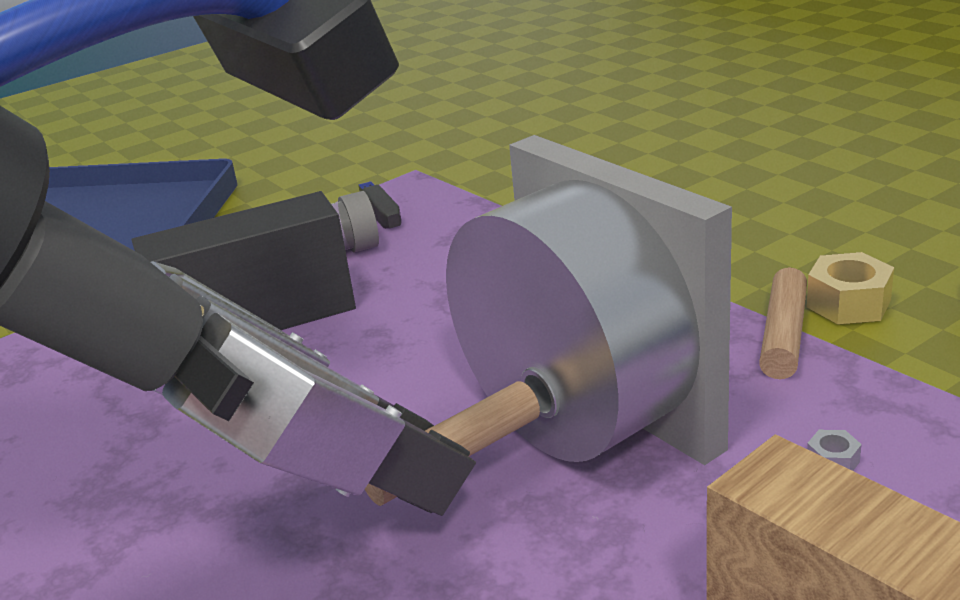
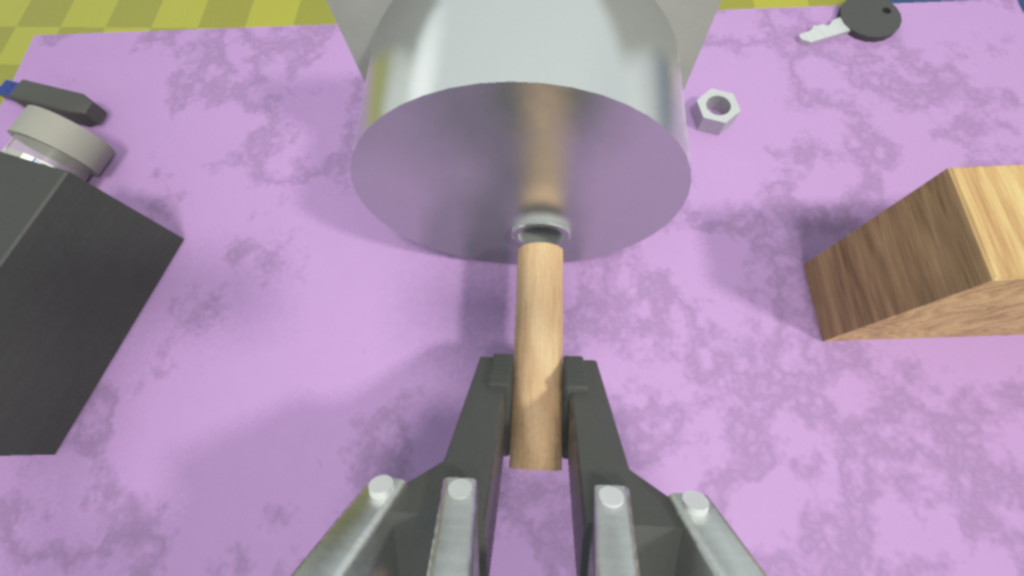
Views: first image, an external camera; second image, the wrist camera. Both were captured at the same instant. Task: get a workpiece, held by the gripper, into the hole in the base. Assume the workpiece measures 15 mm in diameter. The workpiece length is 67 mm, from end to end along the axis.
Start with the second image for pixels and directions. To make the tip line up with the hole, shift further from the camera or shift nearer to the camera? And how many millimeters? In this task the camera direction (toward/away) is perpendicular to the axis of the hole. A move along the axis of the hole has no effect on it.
0.0 mm
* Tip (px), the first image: (526, 400)
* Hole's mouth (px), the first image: (537, 393)
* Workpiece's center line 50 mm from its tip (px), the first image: (412, 462)
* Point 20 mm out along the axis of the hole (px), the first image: (494, 417)
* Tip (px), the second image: (540, 251)
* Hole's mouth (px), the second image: (540, 237)
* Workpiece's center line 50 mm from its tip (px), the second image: (536, 407)
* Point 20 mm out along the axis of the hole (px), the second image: (539, 293)
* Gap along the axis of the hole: 5.4 mm
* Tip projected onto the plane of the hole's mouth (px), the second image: (540, 237)
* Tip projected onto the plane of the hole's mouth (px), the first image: (537, 393)
